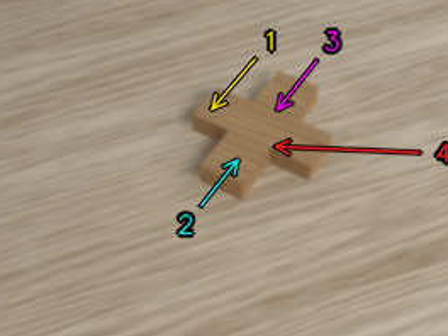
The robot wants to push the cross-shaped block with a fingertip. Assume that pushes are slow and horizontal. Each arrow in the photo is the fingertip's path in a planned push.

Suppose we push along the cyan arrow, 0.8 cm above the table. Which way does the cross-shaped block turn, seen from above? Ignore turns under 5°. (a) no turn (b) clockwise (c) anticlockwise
a
